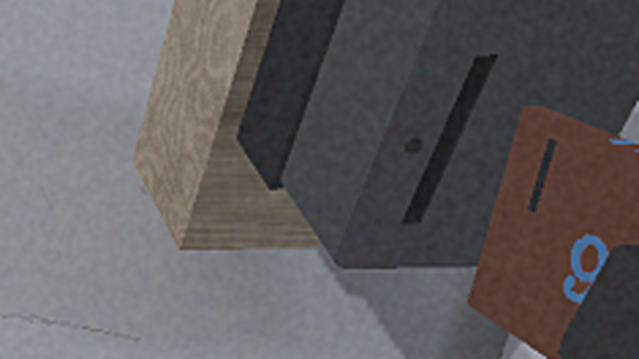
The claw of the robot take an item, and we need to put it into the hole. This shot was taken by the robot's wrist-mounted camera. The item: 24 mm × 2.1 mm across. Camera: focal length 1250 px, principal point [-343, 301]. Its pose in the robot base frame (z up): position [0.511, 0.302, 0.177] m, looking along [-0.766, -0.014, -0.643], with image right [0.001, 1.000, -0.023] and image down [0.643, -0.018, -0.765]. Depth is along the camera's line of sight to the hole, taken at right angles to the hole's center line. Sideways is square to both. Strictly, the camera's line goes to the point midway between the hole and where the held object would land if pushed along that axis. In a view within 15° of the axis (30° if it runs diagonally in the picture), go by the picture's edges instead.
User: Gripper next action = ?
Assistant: Tilt the item's back end 12.8° left and 9.8° away from the camera, pivoting on its leading end. Then push it straight in.
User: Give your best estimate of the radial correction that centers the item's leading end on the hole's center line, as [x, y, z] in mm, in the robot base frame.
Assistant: [0.0, 0.0, 0.2]
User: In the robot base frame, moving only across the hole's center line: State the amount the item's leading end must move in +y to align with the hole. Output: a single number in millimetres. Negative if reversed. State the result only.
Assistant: 0
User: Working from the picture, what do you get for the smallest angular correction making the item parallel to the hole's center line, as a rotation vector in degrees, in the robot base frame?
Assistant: [0, 16, -1]
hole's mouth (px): [446, 144]
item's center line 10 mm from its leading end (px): [561, 239]
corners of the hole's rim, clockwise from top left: [476, 55], [498, 54], [420, 224], [400, 224]
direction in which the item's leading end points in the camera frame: [-0.02, -0.41, 0.91]
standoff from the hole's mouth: 13 mm
